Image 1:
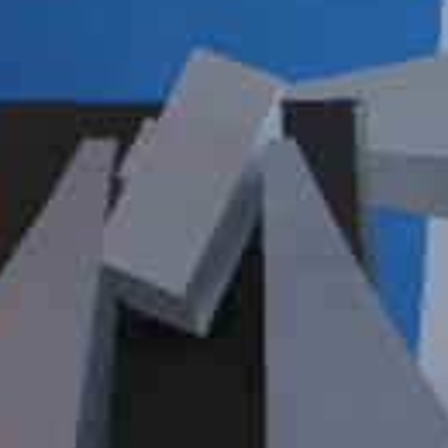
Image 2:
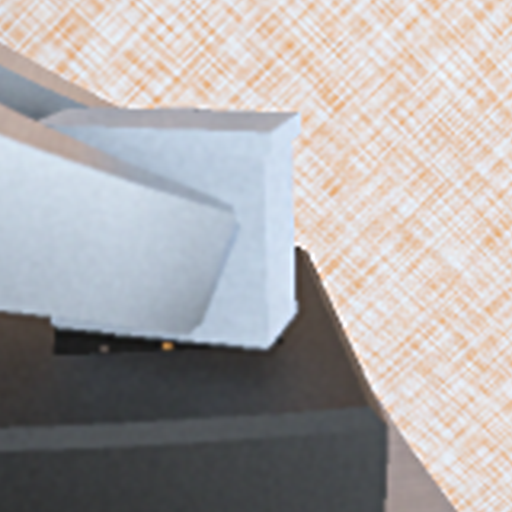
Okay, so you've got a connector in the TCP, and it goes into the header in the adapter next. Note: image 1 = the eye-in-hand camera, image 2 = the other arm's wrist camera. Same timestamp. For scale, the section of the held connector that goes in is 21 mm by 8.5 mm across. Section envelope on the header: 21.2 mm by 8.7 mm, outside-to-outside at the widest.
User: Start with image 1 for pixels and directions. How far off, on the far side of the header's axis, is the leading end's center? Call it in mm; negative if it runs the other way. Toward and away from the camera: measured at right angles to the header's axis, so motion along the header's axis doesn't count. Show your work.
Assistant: Image 1: leading end at [206, 232], header at [189, 243]
Image 2: leading end at [173, 322], header at [166, 331]
Let g be the gap along the axis, d the offset away from image 1's camera, and s the offset to the right in image 1
s ≈ 1.9 mm
In image 1 it looks 0.9 mm out along the axis: 0.31 g + 0.95 d - 0.02 s = 0.9
In image 2 it looks 0.7 mm out along the axis: 0.91 g + 0.06 d - 0.4 s = 0.7
Solving: g = 1.6 mm, d = 0.5 mm
So: +0.5

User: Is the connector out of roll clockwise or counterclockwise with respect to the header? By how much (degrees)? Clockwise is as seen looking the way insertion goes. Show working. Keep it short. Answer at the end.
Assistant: Across its leading end, its midline runs from [169, 217] to [244, 247]
Matched to the header, that would run from [165, 233] to [248, 231]
So it's rolled about 24° clockwise
So: 24 deg clockwise

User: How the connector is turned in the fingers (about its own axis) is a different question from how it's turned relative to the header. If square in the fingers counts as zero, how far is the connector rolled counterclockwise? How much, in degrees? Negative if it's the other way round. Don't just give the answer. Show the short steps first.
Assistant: Across its leading end, its midline runs from [169, 217] to [244, 247]
Square in the fingers, that would run from [165, 233] to [248, 232]
So it's rolled about 24° clockwise
So: -24
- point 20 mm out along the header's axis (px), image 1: [179, 176]
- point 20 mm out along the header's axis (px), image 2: [157, 126]
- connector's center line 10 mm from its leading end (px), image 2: [168, 219]
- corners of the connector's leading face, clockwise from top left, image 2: [52, 327], [91, 298], [295, 316], [269, 350]
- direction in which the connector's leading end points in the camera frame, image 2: [0.04, 0.98, 0.19]
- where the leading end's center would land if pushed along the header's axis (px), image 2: [174, 338]
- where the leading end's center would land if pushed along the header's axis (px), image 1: [207, 237]
